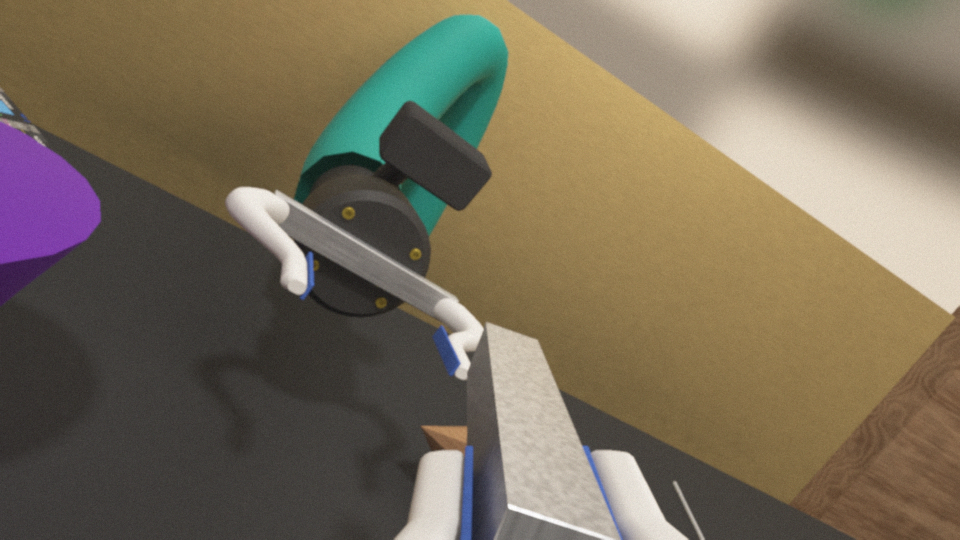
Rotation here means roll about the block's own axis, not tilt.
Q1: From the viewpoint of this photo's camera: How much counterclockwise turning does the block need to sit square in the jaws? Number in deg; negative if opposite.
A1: 20
